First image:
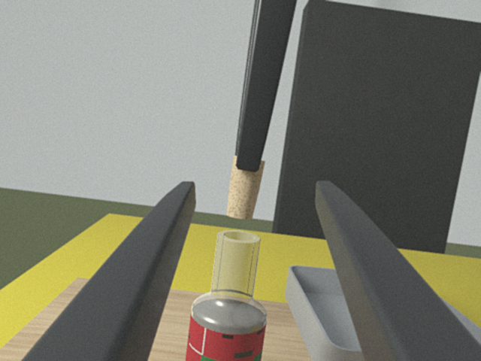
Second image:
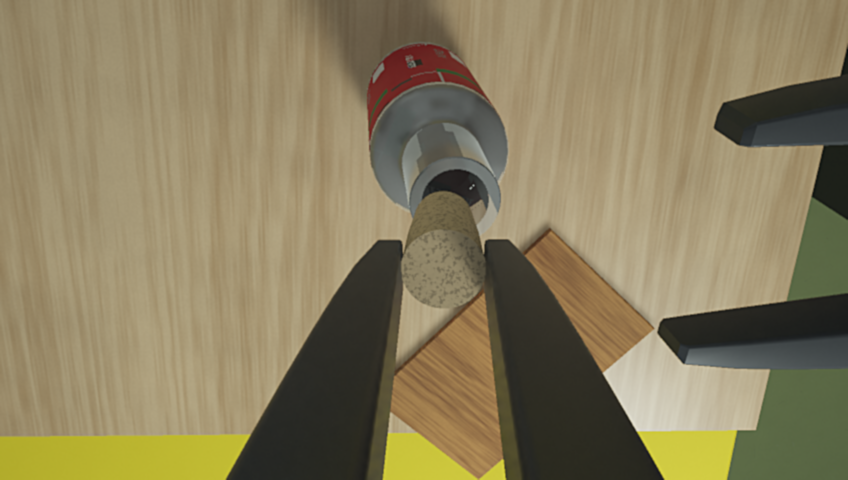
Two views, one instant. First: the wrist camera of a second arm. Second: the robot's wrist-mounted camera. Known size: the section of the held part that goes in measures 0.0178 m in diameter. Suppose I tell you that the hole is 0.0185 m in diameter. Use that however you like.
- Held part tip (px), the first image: (239,217)
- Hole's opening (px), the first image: (239,235)
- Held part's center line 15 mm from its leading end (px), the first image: (243,191)
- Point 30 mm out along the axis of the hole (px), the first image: (246,185)
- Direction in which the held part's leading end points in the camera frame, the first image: [-0.17, 0.98, 0.03]
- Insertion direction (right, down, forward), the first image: [-0.13, 0.98, 0.13]
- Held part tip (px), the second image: (443,219)
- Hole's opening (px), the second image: (455,201)
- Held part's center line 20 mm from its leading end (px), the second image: (443,246)
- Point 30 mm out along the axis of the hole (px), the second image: (469,244)
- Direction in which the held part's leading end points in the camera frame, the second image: [0.02, -0.34, 0.94]
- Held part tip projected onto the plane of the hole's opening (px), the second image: (439,205)
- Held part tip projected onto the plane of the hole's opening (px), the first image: (237,233)
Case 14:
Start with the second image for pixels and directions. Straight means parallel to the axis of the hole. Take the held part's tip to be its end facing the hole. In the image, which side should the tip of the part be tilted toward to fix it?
Left
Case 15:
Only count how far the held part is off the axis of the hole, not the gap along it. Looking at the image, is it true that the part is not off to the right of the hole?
Yes
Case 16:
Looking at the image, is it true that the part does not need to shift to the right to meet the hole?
No
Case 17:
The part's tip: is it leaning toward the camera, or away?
away
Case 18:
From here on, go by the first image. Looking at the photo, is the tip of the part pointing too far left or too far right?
It's pointing too far left.
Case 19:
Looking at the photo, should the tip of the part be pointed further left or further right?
It should be pointed further right.
